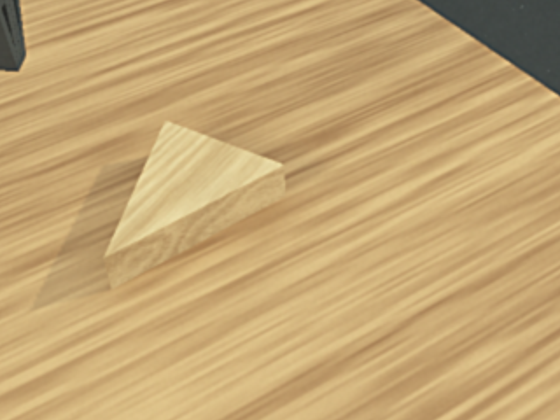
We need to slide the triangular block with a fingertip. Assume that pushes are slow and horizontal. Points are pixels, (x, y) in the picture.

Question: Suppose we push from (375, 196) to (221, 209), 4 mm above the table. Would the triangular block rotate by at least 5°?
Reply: Yes.
